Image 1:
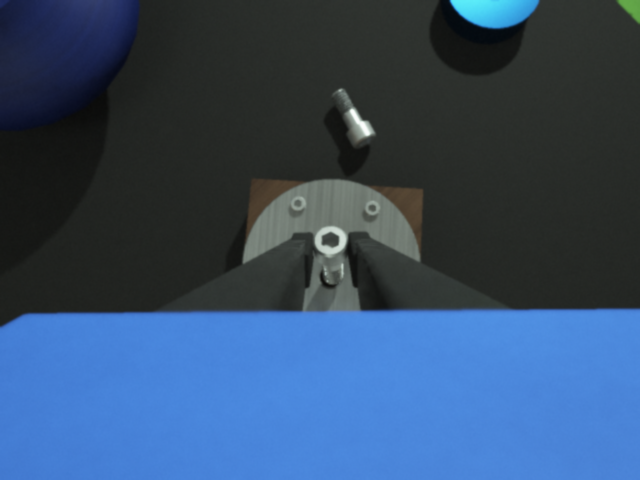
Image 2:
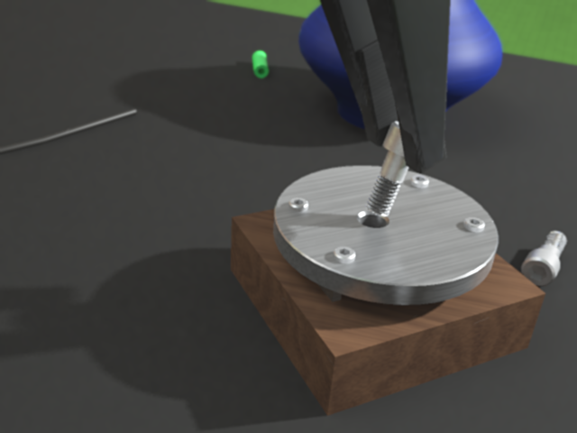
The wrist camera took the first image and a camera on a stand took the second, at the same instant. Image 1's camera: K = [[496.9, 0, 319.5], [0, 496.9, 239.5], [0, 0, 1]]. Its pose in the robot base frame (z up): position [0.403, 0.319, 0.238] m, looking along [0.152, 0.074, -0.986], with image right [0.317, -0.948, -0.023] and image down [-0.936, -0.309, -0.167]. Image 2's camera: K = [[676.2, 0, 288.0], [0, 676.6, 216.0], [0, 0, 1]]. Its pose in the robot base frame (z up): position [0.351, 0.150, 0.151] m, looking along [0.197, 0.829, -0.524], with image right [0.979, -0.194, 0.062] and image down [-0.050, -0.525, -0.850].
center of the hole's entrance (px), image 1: [330, 276]
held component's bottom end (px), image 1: [333, 275]
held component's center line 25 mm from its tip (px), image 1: [330, 245]
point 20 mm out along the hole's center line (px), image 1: [330, 271]
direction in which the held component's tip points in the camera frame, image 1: [0.06, 0.49, 0.87]
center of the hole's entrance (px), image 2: [373, 219]
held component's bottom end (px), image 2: [376, 211]
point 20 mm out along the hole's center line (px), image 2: [381, 164]
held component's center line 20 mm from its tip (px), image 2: [400, 153]
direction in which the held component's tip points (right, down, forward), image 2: [-0.33, 0.89, 0.31]
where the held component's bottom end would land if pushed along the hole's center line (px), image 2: [375, 221]
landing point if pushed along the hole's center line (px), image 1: [333, 276]

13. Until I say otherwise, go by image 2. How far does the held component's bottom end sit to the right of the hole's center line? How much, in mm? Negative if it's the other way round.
0.7

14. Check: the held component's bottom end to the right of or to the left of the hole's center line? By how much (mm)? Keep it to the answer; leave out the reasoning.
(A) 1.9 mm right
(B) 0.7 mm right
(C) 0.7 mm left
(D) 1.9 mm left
B

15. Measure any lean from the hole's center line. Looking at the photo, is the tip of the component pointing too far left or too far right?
It's pointing too far left.

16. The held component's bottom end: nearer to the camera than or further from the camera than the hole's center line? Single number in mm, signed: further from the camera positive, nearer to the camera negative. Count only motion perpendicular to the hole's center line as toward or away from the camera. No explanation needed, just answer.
-1.0

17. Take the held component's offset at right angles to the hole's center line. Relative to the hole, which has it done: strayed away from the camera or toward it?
toward

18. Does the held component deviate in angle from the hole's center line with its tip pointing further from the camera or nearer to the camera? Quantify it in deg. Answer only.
nearer, 15 deg
